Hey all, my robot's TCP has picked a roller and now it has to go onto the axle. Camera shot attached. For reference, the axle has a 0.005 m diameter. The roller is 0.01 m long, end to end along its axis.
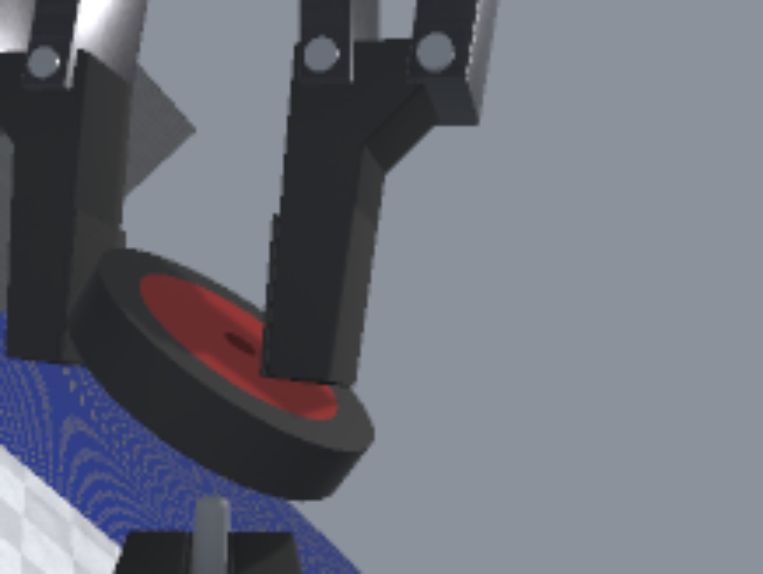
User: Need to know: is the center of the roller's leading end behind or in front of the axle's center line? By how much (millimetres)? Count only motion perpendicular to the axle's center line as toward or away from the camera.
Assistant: 1 mm behind

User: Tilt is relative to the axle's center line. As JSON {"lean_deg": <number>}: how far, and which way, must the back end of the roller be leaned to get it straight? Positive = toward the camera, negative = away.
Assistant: {"lean_deg": -13}

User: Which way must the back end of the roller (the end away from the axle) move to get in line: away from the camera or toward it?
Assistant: Away from the camera

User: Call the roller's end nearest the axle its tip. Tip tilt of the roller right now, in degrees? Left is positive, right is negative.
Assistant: +32°

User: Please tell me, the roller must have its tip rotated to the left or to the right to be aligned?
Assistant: To the right.

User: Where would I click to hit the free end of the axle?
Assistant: (212, 498)

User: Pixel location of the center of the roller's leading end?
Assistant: (204, 395)

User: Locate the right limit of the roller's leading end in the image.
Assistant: (335, 472)

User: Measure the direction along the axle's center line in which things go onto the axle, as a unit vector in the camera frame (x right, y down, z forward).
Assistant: [-0.01, 0.99, 0.14]

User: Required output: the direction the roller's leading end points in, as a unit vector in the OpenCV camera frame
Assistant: [-0.55, 0.78, 0.30]

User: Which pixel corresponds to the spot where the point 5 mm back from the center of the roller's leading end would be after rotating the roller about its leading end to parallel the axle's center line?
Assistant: (205, 362)
